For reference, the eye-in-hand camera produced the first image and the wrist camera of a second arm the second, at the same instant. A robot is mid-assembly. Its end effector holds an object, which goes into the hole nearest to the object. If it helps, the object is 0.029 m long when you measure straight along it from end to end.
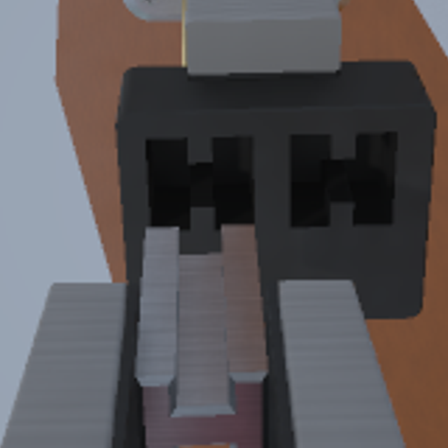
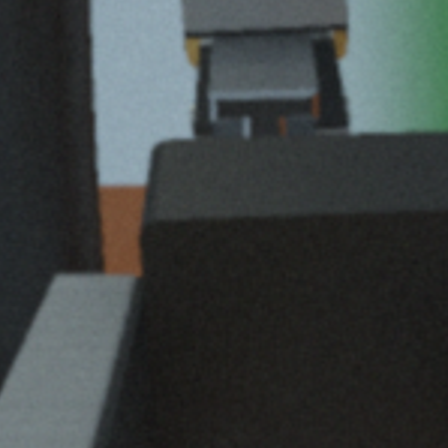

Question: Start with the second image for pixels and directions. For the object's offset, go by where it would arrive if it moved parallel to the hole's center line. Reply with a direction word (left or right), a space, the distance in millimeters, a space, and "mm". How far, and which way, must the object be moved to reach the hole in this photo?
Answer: left 0.6 mm
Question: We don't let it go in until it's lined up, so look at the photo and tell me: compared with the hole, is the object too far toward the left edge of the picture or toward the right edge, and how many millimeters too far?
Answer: Toward the right edge, 0.6 mm
